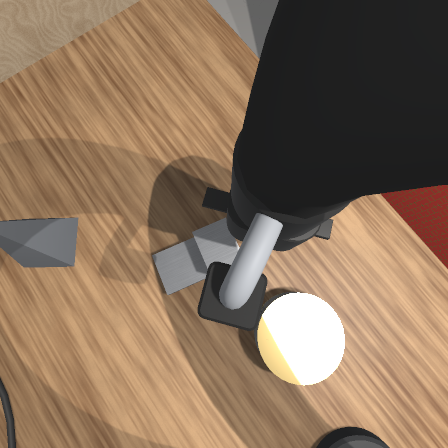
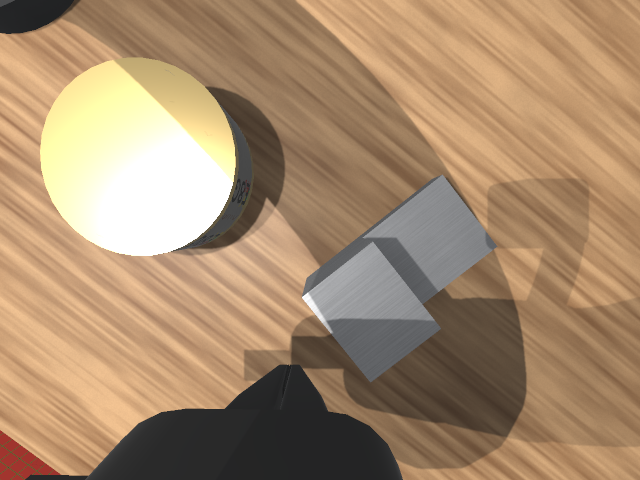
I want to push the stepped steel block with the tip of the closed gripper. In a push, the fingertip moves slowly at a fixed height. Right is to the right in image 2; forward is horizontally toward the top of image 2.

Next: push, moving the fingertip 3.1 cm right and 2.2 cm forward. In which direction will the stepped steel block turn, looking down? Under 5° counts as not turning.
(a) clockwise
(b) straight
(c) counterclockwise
b

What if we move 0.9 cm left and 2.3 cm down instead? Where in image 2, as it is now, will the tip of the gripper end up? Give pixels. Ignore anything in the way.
(277, 349)

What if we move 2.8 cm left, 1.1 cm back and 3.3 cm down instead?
(246, 360)

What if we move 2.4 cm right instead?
(342, 372)
